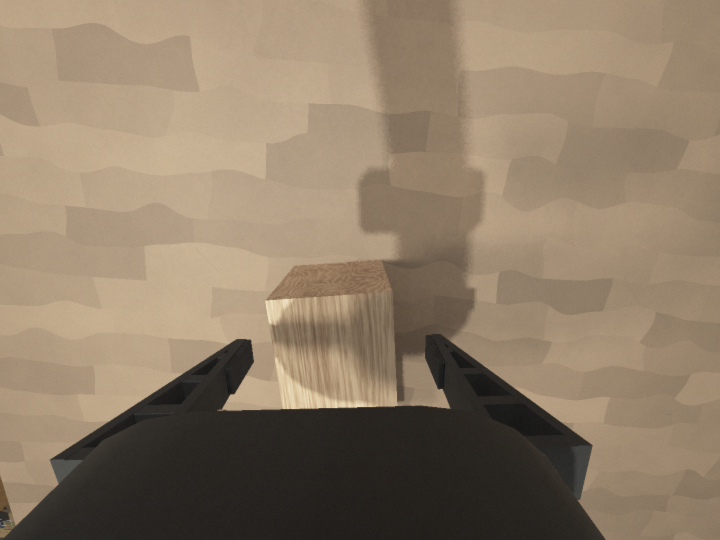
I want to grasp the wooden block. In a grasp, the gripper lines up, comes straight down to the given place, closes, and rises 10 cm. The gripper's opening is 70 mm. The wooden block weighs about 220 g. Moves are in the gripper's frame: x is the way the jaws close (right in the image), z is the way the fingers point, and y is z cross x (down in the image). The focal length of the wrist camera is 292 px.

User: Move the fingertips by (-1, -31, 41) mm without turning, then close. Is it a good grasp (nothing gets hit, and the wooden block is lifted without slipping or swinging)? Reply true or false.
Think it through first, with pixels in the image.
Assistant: Open fingertips: (270, 254) and (406, 251)
Their height above the table: 39 mm
Way in: clear.
Between the pads: nothing. They close 8 mm to the side of it.
Answer: false
